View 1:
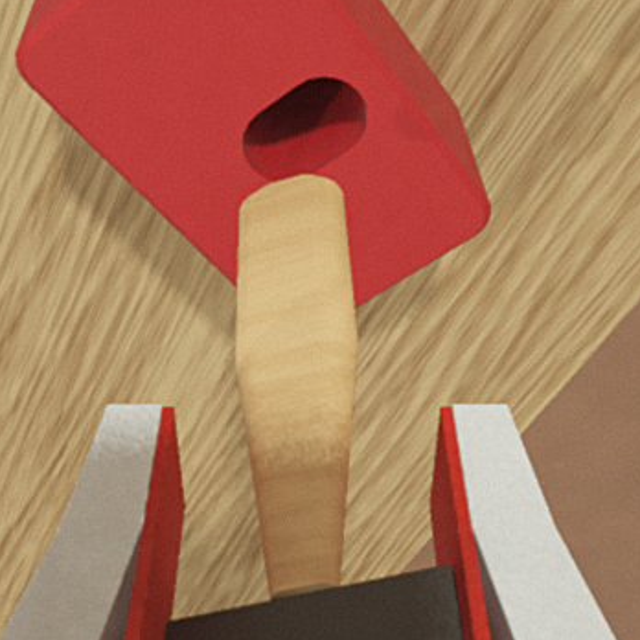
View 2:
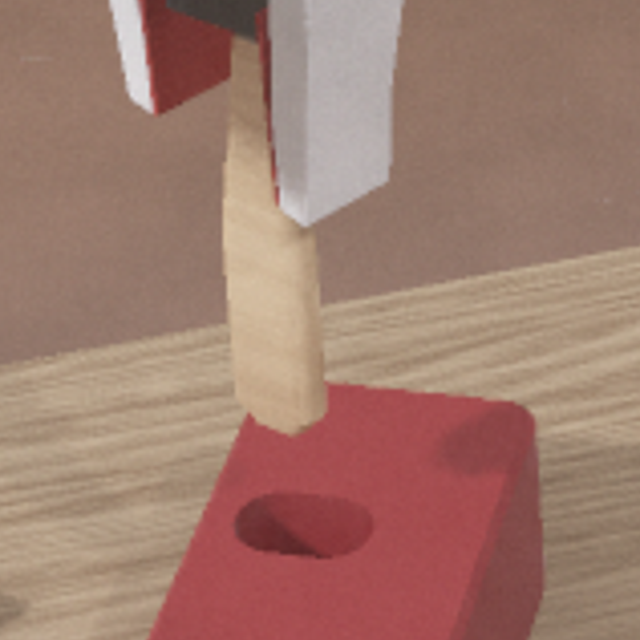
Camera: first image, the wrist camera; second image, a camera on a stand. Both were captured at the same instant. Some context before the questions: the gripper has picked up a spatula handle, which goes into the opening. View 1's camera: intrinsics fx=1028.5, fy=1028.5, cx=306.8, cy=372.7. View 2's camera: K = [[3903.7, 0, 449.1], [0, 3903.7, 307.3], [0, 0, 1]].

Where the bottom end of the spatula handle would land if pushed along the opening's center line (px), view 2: [295, 546]
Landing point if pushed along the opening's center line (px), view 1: [285, 109]
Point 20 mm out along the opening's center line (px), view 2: [294, 429]
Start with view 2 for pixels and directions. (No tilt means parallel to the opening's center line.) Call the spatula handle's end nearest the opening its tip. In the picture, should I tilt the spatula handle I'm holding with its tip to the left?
No
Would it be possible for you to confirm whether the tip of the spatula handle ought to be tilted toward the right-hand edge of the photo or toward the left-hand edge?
It ought to be tilted toward the right-hand edge.
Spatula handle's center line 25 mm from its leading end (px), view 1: [294, 296]
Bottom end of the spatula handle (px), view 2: [282, 421]
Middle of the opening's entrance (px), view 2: [303, 524]
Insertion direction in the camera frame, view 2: [0.06, 0.80, 0.60]
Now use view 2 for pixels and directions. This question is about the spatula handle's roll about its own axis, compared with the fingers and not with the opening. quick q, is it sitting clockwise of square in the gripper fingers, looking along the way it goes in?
no
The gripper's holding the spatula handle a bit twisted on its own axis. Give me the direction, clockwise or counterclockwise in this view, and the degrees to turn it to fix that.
Clockwise, 17°
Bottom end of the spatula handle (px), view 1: [290, 192]
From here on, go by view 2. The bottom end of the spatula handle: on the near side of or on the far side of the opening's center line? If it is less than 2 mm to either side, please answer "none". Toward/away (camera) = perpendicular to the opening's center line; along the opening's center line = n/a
Near side
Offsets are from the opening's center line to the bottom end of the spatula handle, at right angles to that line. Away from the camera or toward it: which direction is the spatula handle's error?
Toward the camera.
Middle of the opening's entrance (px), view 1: [304, 131]
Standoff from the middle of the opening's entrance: 25.9 mm
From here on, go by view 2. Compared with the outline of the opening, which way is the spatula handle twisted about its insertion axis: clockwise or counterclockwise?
It's twisted clockwise.
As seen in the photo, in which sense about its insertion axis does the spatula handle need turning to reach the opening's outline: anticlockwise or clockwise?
anticlockwise
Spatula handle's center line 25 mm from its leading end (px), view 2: [273, 294]
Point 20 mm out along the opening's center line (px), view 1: [310, 194]
